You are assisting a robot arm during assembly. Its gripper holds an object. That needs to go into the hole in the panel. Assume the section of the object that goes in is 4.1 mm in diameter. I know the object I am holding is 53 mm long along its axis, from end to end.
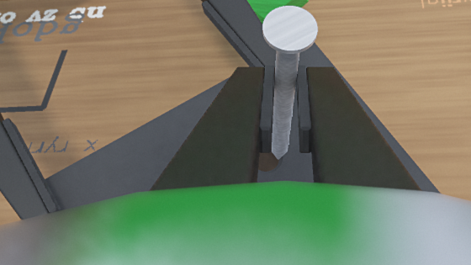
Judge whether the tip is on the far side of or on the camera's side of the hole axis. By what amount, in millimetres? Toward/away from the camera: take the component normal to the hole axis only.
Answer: 0.4 mm to the camera's side
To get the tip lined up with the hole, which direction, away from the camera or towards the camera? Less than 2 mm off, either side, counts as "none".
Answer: none
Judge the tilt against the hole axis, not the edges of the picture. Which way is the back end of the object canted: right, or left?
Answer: It's canted right.
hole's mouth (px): (265, 157)
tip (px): (278, 158)
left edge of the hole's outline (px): (252, 158)
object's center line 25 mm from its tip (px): (282, 108)
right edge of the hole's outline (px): (279, 156)
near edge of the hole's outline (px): (266, 170)
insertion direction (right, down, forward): [0.00, 0.54, 0.84]
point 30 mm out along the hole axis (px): (261, 95)
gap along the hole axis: 0.2 mm
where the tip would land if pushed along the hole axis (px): (278, 158)
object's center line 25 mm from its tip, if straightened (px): (277, 108)
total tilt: 3°
